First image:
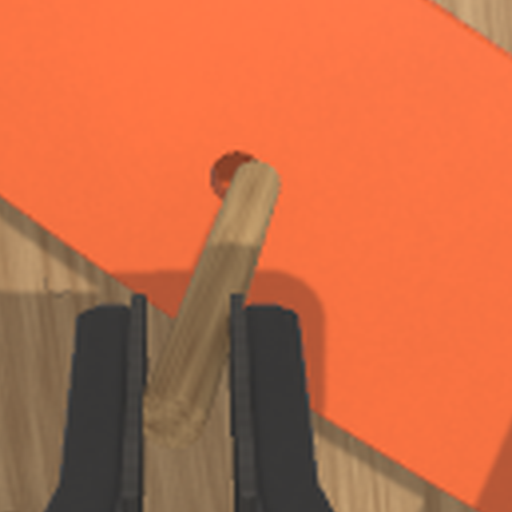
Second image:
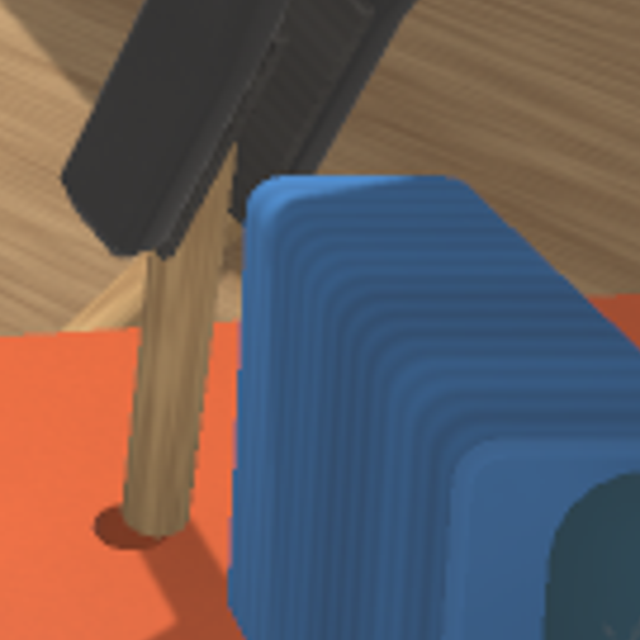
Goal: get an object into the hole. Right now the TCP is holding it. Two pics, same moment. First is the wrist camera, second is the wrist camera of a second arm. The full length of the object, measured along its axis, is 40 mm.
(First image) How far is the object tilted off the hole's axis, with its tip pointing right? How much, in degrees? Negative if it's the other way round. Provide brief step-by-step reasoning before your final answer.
Tip at [256, 183]
30 mm back along its center line: [198, 343]
If it were straight, that would be at [230, 272]
The difference has a component of 31.9 px left
At about 13.82 px/mm, that's 31.9 / 13.82 = 2.3 mm
Its back end leans asin(2.3 / 30) = 4° that way, so its tip points right
Answer: +4

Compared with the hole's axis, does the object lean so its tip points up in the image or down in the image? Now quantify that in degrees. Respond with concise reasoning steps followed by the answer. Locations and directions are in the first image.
Tip at [256, 183]
30 mm back along its center line: [198, 343]
If it were straight, that would be at [230, 272]
The difference has a component of 74.5 px down in the image
At about 12.85 px/mm, that's 74.5 / 12.85 = 5.8 mm
Its back end leans asin(5.8 / 30) = 11° that way, so its tip points up in the image
Answer: up, 11°
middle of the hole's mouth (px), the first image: [237, 178]
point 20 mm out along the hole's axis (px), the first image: [217, 231]
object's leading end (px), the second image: [155, 511]
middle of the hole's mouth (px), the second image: [132, 526]
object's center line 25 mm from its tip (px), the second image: [185, 252]
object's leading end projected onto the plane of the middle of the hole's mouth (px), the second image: [155, 517]
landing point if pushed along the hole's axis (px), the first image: [256, 182]
